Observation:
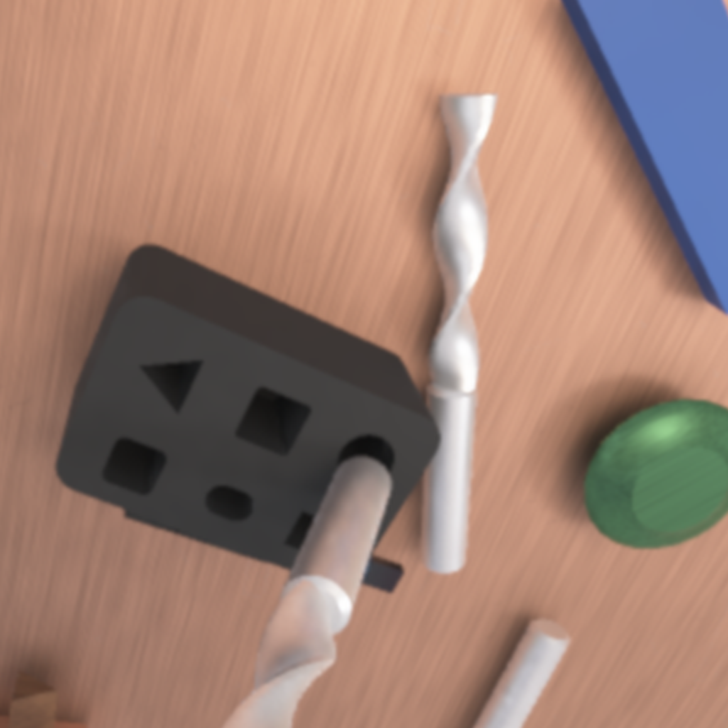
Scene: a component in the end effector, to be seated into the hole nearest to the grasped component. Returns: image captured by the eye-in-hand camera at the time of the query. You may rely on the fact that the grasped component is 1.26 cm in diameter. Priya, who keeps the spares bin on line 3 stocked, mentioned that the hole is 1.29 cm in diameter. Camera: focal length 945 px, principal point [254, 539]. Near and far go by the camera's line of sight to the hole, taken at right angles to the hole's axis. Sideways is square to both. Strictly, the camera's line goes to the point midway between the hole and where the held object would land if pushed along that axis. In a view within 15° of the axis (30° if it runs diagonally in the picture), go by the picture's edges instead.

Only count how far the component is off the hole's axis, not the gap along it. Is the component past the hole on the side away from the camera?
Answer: Yes
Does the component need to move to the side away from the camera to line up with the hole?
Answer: No
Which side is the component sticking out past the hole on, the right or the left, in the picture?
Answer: left
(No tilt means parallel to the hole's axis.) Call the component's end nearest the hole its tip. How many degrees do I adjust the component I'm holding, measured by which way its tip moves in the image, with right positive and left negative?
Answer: -16.1°
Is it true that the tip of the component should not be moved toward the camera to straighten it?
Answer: No
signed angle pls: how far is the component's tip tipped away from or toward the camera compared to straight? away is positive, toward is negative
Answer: +9.7°
